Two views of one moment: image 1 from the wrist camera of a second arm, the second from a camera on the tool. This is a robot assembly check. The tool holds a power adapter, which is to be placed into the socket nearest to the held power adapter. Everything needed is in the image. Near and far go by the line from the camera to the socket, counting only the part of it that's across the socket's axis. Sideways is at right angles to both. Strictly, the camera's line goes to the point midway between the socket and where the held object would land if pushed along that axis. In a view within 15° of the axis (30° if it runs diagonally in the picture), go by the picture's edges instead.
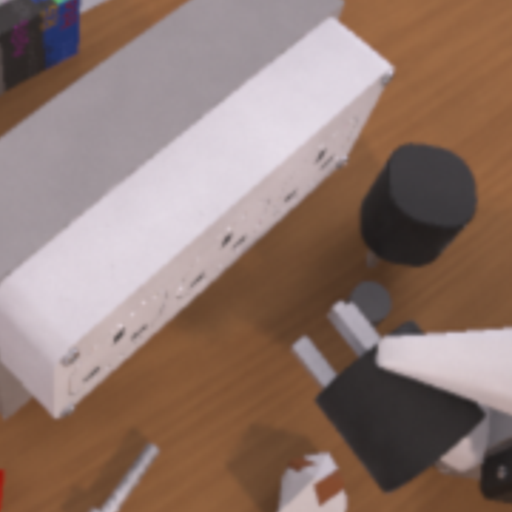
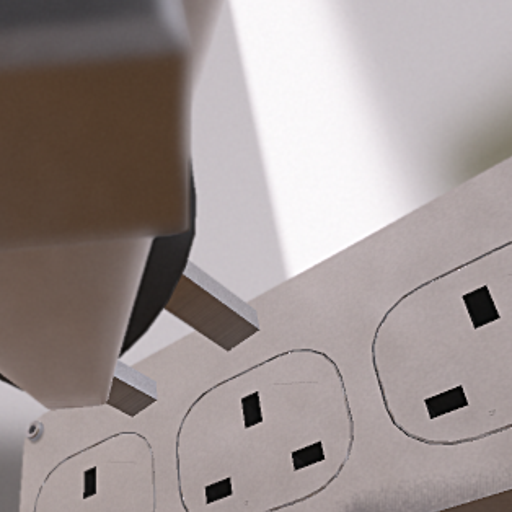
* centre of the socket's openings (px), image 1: (223, 249)
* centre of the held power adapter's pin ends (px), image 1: (328, 315)
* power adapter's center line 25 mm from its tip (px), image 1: (373, 373)
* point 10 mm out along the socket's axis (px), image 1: (244, 269)
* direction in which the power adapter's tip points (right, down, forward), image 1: [-0.57, -0.78, 0.27]
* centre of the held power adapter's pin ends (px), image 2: (187, 326)
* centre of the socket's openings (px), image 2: (255, 437)
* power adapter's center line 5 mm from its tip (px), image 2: (166, 312)
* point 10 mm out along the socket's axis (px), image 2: (231, 417)
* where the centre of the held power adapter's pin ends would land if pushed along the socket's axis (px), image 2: (298, 426)
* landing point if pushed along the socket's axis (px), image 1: (242, 233)
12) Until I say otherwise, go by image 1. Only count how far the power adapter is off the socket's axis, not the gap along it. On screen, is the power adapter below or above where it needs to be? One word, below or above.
above
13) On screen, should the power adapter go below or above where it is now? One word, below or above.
below
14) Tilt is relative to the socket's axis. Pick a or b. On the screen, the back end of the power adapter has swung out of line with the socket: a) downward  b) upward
a
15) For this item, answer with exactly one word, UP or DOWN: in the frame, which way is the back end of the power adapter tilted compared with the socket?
DOWN
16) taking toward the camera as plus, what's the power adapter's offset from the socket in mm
-6 mm
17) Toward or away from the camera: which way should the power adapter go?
Toward the camera
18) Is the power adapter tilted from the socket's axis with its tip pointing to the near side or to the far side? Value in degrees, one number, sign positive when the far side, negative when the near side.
4
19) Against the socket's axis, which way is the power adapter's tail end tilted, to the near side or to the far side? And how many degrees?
4 degrees to the near side
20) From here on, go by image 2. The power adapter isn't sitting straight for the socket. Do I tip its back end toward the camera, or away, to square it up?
Toward
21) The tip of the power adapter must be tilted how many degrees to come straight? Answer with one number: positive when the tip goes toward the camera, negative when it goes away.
-5°
